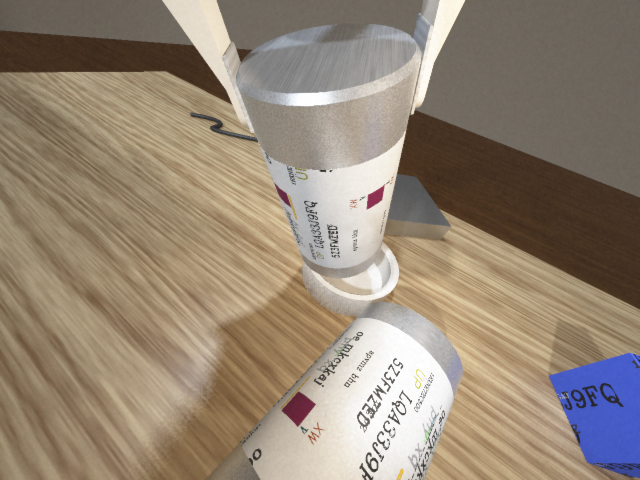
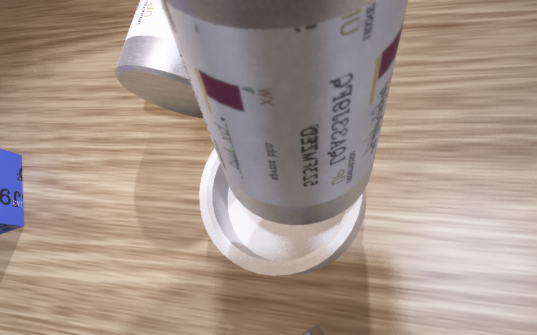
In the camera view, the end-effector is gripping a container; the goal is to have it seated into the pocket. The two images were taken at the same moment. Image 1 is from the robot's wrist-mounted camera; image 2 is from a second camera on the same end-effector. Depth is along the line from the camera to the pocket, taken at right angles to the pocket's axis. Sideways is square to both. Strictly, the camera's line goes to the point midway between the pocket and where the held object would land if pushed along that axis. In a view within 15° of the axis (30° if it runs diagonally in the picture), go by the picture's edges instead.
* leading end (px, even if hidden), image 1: (339, 242)
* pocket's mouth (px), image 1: (353, 257)
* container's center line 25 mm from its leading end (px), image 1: (337, 221)
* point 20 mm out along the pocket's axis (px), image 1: (361, 240)
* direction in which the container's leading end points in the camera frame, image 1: [0.10, 0.54, 0.84]
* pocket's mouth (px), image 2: (276, 188)
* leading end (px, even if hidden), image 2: (297, 160)
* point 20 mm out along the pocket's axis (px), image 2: (262, 178)
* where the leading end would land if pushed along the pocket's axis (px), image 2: (305, 169)
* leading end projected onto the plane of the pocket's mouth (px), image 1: (334, 255)
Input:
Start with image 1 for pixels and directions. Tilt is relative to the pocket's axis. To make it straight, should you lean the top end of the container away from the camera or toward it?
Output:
away
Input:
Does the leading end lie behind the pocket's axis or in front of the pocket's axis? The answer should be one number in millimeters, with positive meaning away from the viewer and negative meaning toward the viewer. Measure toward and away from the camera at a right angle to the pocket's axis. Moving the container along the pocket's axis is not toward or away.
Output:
-6
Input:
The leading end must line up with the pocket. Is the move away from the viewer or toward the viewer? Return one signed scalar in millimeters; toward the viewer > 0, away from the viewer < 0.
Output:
-6
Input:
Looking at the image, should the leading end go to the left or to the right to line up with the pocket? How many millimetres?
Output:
15 mm right
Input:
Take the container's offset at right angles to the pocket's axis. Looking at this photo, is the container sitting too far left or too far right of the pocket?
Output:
It's sitting too far left.
